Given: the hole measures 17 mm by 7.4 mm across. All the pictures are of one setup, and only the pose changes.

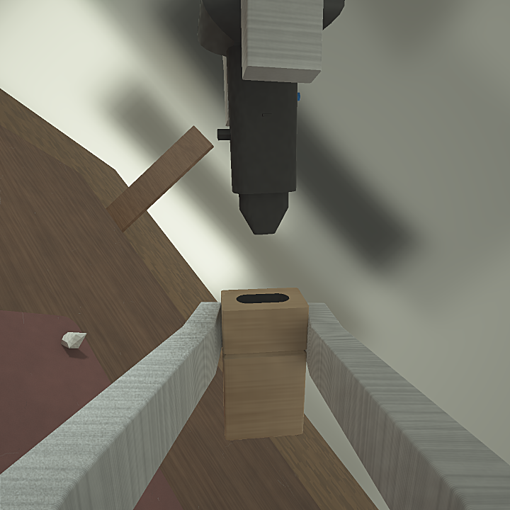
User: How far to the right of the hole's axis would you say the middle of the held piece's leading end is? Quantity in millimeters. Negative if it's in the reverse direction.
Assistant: +0.3
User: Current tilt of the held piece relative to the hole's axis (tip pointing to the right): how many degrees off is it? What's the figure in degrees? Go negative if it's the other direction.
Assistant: +1
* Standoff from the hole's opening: 20.4 mm

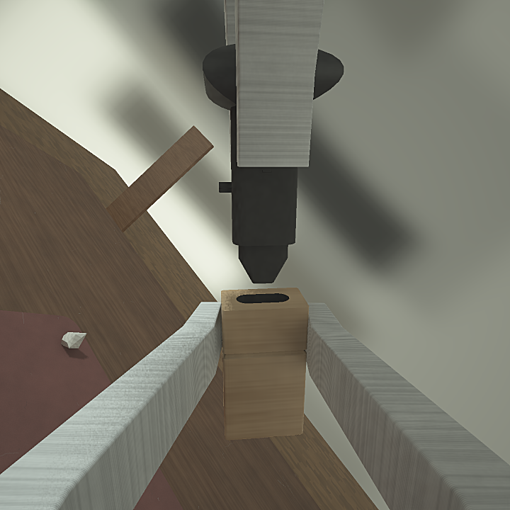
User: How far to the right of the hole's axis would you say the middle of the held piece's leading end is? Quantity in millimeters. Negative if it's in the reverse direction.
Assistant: 0.0
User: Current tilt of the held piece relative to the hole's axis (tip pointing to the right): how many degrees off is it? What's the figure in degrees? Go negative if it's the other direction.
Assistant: 0
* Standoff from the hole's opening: 5.5 mm

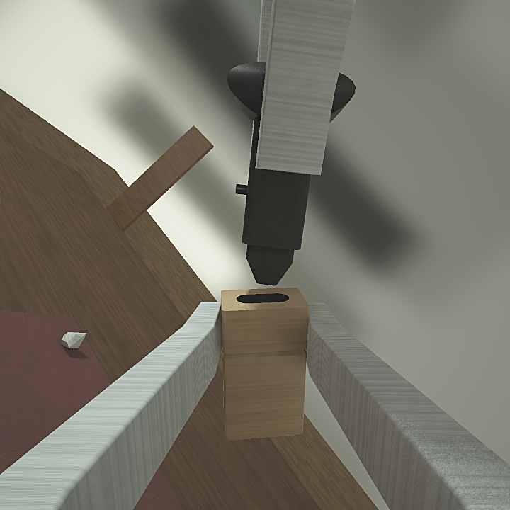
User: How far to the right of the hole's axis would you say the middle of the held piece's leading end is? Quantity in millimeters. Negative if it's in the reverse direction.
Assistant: +1.1
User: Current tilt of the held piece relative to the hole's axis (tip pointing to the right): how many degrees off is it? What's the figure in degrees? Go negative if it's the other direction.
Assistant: -6
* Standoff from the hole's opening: 3.0 mm

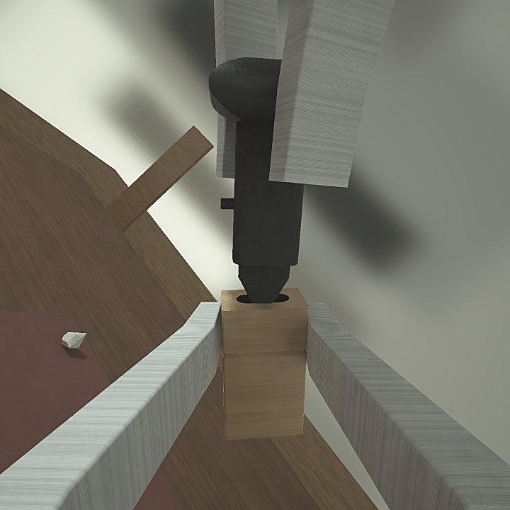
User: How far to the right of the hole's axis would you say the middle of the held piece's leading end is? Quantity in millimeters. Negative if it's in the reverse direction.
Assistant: -0.1
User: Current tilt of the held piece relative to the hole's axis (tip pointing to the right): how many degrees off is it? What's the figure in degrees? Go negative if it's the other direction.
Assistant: -2
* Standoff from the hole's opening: 1.1 mm

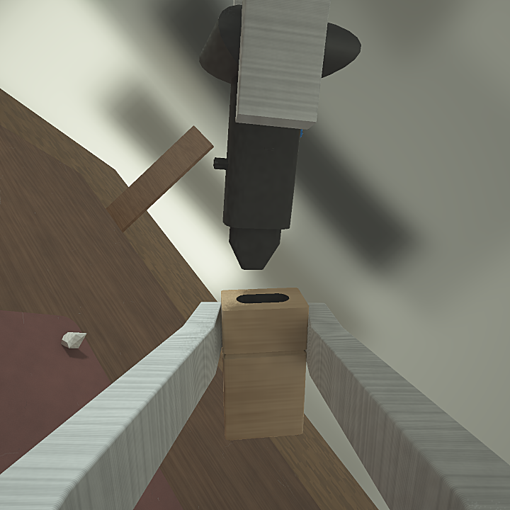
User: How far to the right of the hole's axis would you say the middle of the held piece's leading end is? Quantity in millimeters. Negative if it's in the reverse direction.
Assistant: -3.3
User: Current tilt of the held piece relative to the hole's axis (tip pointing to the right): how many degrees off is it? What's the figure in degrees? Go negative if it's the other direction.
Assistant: -5
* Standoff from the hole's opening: 11.4 mm

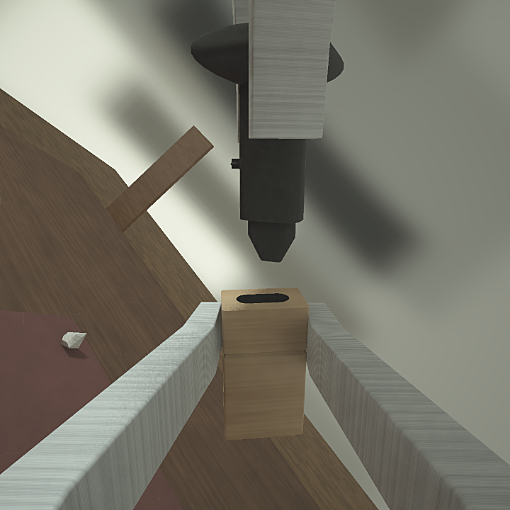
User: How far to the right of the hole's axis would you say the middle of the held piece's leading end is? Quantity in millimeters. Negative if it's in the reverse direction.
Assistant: +2.4
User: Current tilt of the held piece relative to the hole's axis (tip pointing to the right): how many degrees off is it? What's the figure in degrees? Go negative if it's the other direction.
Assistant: 0
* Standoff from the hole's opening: 11.8 mm

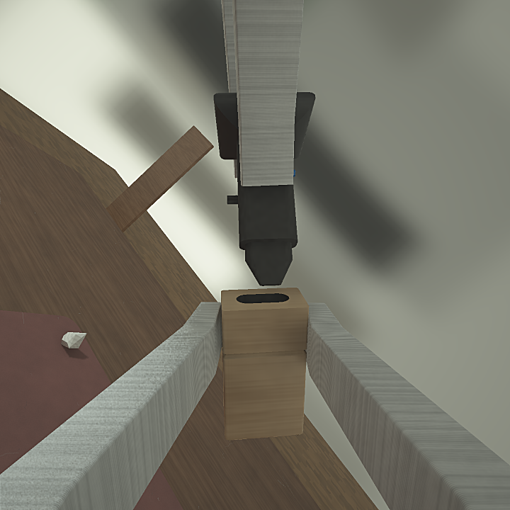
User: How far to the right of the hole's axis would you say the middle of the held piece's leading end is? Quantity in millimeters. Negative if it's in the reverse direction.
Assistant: +2.3
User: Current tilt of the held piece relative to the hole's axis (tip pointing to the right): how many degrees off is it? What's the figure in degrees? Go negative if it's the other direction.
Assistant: +4
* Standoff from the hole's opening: 4.6 mm

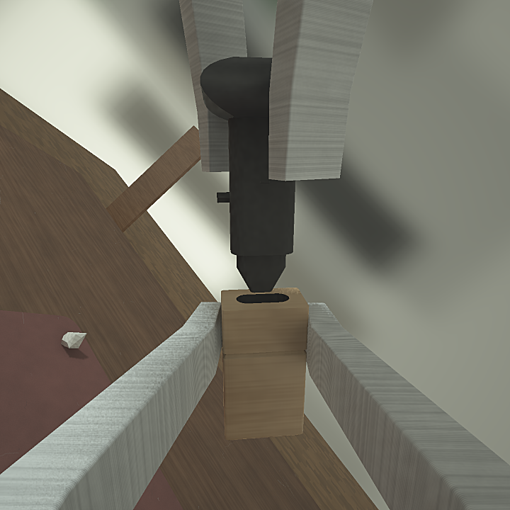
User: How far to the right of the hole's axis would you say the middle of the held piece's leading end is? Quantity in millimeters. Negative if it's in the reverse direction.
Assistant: -0.6
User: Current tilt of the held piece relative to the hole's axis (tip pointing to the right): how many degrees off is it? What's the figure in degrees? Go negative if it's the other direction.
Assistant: 0
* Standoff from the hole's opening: 2.6 mm
